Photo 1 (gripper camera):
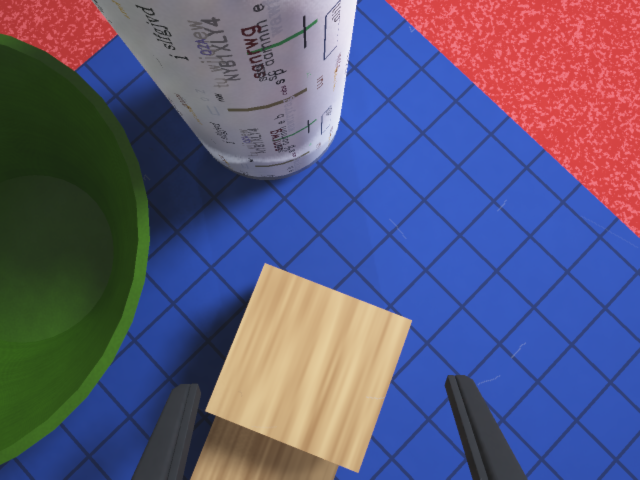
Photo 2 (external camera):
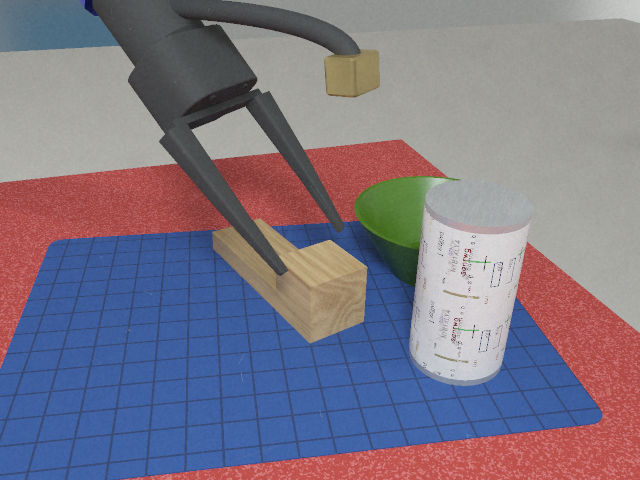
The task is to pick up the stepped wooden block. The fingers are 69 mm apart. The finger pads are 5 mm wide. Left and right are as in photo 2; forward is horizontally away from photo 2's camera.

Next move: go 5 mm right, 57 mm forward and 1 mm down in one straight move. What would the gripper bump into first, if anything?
Nothing
